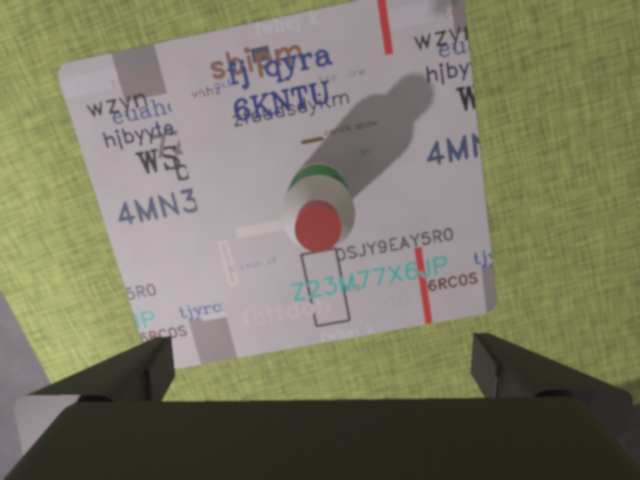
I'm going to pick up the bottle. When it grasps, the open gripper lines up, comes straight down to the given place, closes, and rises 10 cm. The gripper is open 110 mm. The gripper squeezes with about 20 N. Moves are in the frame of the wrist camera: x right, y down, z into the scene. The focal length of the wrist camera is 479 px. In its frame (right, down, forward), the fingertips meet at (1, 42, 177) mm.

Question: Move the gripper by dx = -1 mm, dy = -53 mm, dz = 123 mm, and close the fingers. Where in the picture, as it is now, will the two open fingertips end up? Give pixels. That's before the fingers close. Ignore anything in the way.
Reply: (232, 223) and (408, 220)

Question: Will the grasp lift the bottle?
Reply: Yes.

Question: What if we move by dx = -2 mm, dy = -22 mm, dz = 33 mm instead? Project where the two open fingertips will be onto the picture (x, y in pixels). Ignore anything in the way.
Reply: (191, 288) and (442, 285)

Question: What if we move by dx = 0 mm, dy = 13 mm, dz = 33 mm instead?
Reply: (196, 367) and (447, 364)
